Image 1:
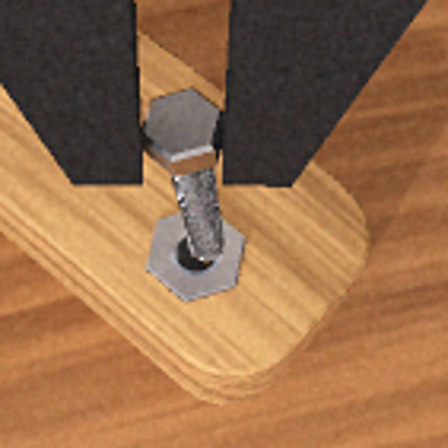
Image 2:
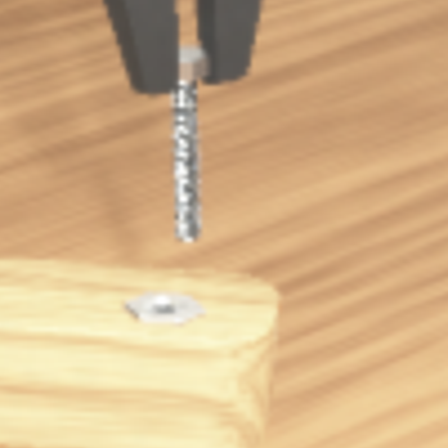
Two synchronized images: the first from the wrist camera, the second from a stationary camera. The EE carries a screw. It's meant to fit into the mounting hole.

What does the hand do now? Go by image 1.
Tilt the screw's top 6 degrees to the right, pivoting on its leading end. Shift the screw 1.6 mm to the left and 4.4 mm away from the viewer. Then guide it straight in.
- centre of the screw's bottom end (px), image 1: (207, 245)
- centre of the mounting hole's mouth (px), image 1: (196, 250)
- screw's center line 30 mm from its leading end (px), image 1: (187, 148)
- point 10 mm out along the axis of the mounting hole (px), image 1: (197, 227)
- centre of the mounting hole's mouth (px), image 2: (164, 305)
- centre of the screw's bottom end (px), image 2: (188, 237)
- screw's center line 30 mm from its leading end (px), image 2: (184, 86)
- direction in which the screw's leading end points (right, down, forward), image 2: [0.12, 0.85, 0.51]
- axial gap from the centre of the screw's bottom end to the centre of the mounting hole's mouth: 14.9 mm
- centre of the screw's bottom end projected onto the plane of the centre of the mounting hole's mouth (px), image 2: (183, 311)
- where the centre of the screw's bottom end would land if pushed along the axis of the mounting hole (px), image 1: (204, 278)
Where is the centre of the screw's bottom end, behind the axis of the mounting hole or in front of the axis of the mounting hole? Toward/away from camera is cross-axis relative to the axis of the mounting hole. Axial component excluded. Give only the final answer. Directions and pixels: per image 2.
in front
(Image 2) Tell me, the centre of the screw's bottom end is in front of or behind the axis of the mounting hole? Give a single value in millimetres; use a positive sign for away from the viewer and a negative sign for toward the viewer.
-2.9
